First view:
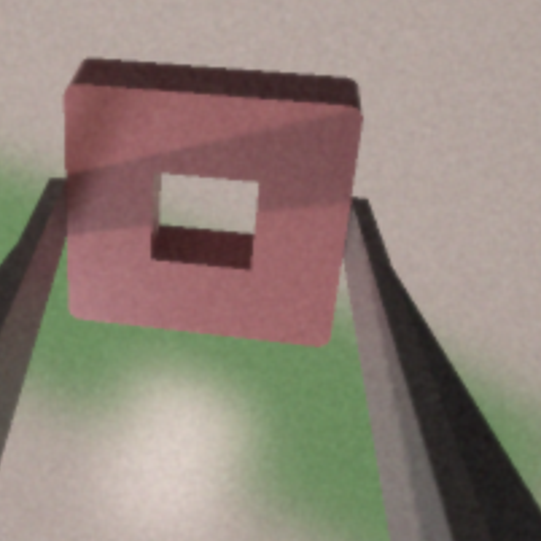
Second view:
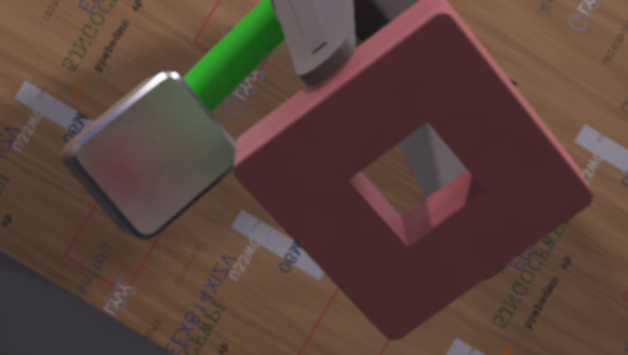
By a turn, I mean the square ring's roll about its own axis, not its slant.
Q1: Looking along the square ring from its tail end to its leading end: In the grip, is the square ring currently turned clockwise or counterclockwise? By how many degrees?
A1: 0°
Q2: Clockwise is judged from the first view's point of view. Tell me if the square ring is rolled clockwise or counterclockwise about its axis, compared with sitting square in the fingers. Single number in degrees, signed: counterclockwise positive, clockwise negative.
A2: 0
